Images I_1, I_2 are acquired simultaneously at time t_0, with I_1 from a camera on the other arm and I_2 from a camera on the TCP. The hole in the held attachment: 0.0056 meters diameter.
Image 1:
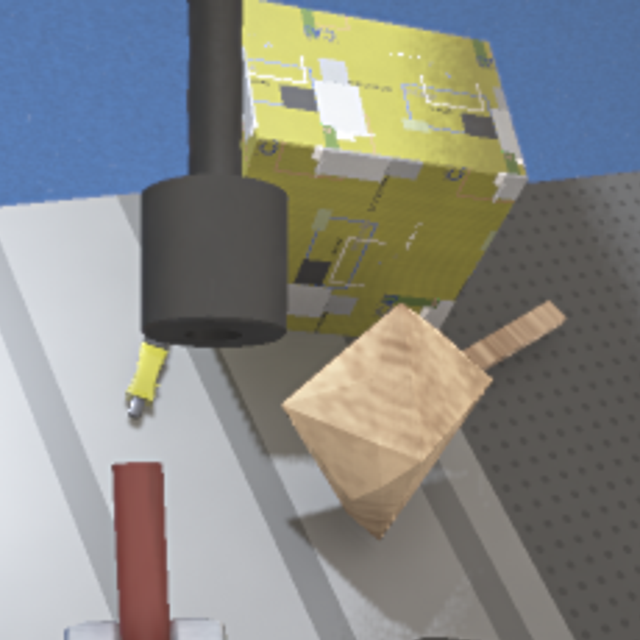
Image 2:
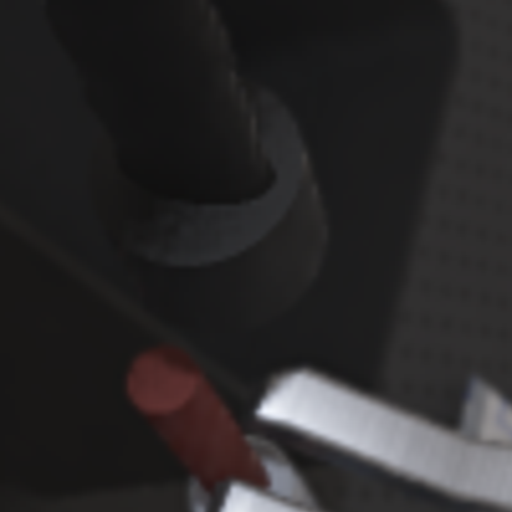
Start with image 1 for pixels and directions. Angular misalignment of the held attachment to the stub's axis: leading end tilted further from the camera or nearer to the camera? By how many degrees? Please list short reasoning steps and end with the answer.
Leading end at [213, 335]
20 mm back along its center line: [214, 116]
If it were straight, that would be at [205, 117]
The difference has a component of 1.2 px nearer to the camera
At about 4.34 px/mm, that's 1.2 / 4.34 = 0.3 mm
Its back end leans asin(0.3 / 20) = 1° that way, so its leading end points further from the camera
=> 1 degree further
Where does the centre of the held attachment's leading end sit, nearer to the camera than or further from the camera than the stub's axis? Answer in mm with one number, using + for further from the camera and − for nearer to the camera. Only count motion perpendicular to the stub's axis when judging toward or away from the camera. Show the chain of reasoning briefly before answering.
Image 1: leading end at [213, 335], stub at [137, 464]
Image 2: leading end at [227, 241], stub at [162, 379]
Let g be the gap along the axis, d the offset away from image 1's camera, and s the offset to the right in image 1
s ≈ 8.0 mm
In image 1 it looks 12.0 mm out along the axis: 1.0 g - 0.09 d = 12.0
In image 2 it looks 5.0 mm out along the axis: 0.38 g + 0.78 d + 0.51 s = 5.0
Solving: g = 11.6 mm, d = -4.5 mm
=> -4.5
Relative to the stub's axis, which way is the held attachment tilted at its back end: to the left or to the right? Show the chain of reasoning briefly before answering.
Leading end at [213, 335]
20 mm back along its center line: [214, 116]
If it were straight, that would be at [205, 117]
The difference has a component of 9.4 px to the right
At about 10.64 px/mm, that's 9.4 / 10.64 = 0.9 mm
Its back end leans asin(0.9 / 20) = 3° that way, so its leading end points to the left
=> Right
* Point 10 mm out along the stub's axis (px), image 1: [132, 362]
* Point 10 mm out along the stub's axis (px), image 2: [130, 335]
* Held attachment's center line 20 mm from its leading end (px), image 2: [174, 114]
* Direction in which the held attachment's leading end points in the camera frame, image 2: [-0.01, 0.50, 0.86]
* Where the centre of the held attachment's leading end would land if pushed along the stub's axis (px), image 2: [258, 297]
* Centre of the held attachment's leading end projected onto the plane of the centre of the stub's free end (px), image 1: [218, 457]
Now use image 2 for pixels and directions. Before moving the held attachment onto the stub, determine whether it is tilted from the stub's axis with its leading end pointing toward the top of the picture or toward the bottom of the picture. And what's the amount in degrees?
2 degrees down
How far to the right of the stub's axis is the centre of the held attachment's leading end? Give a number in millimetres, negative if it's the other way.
6.6
